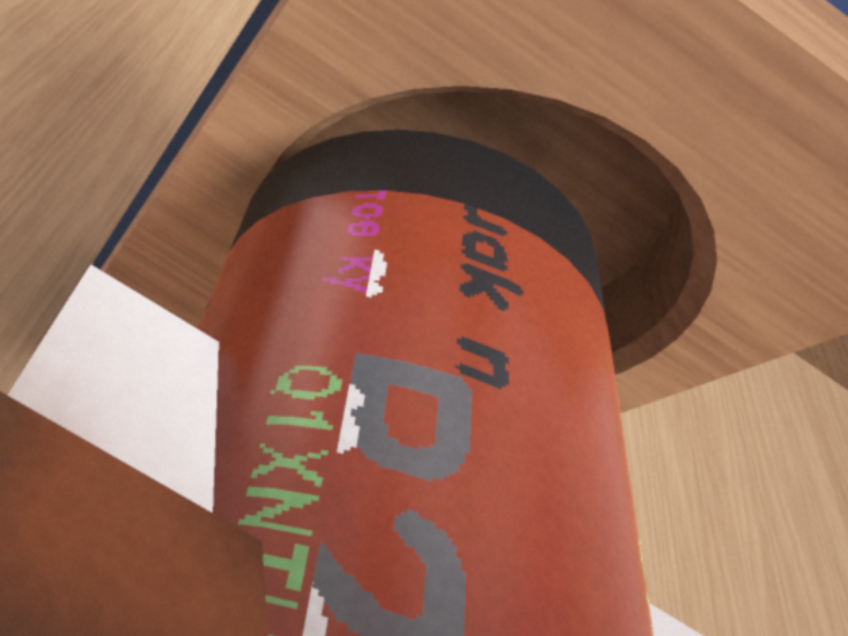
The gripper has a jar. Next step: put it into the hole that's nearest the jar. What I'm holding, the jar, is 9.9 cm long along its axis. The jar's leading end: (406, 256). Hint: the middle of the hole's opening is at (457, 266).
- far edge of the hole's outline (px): (437, 377)
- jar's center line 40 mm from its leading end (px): (364, 558)
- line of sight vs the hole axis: 47°
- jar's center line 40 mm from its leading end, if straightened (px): (353, 556)
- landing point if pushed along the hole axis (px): (407, 248)
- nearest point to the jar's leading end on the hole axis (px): (456, 275)
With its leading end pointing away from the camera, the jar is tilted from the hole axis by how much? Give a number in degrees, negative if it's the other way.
0
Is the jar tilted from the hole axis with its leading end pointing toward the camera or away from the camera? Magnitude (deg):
0°
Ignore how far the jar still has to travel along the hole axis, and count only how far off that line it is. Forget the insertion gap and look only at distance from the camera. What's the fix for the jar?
Move it away from the camera.
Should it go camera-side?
No.
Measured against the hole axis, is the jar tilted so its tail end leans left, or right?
right
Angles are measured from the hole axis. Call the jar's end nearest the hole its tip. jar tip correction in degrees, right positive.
2
